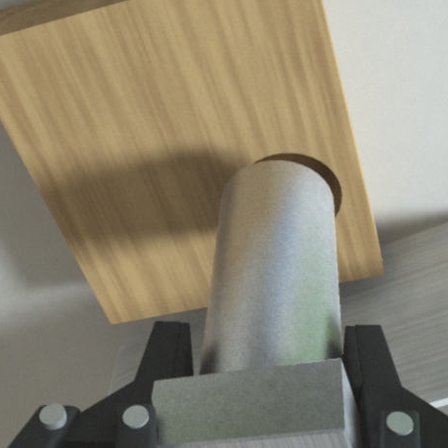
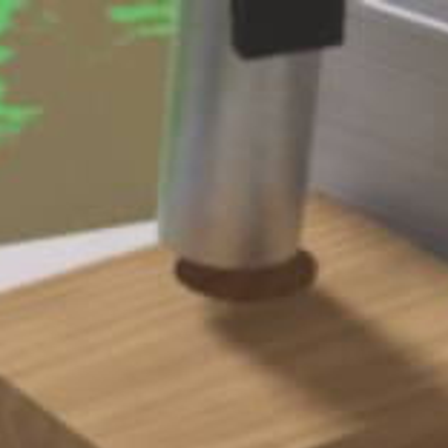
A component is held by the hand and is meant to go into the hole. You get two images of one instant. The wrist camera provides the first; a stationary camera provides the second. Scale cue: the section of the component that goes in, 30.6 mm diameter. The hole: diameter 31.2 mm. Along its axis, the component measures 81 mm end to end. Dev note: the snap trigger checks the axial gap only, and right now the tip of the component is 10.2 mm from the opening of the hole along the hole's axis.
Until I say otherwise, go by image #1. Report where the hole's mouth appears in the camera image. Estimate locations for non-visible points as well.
(287, 198)
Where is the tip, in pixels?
(277, 204)
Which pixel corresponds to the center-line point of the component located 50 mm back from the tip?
(271, 355)
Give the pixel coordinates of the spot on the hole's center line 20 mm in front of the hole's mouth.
(289, 242)
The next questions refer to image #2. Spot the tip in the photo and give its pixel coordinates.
(228, 235)
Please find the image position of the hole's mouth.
(246, 268)
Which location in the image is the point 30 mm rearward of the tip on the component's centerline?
(241, 103)
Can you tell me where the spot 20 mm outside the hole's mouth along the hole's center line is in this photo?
(246, 183)
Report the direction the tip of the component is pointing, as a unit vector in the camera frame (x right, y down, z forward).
[-0.08, 0.82, 0.56]
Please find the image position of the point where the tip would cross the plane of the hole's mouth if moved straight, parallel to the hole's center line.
(228, 279)
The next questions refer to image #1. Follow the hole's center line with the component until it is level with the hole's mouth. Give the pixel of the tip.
(276, 183)
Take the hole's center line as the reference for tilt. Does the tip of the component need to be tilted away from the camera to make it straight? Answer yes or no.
yes
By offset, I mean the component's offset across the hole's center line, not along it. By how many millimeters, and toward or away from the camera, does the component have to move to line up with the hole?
5.4 mm away from the camera.
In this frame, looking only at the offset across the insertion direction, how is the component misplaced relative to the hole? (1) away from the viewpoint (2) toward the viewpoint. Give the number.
2
